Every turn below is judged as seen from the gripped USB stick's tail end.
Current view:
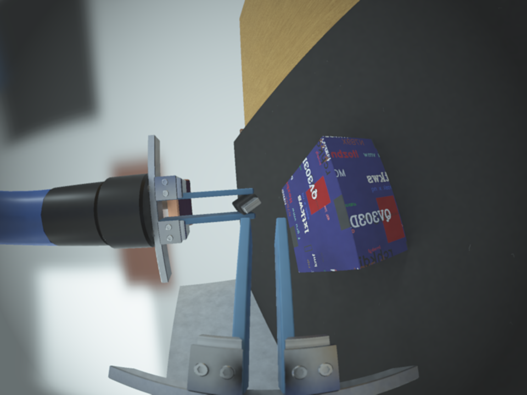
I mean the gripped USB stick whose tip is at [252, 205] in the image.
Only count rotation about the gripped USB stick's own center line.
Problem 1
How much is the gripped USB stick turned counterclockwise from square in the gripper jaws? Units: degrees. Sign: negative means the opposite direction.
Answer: -31
